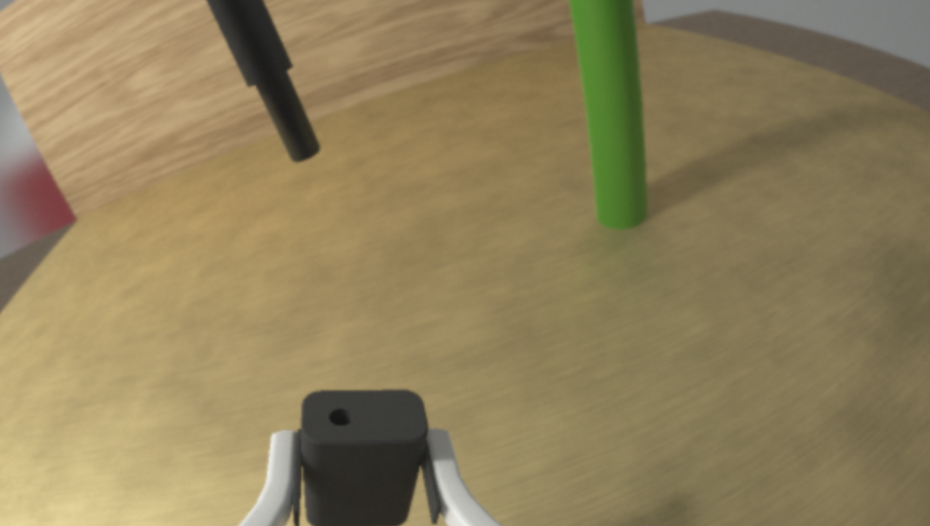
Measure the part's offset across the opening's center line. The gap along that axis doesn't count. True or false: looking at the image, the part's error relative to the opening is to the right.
False

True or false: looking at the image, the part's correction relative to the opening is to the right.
True

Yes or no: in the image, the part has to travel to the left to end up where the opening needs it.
No

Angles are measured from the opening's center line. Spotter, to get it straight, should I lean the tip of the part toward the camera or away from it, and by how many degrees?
Toward the camera, 3°

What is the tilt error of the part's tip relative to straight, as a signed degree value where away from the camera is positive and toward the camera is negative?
+3°

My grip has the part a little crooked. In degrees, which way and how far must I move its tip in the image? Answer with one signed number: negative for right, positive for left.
22°

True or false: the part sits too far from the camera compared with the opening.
False

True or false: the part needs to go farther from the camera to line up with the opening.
True

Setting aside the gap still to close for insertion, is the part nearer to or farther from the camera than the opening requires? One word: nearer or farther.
nearer
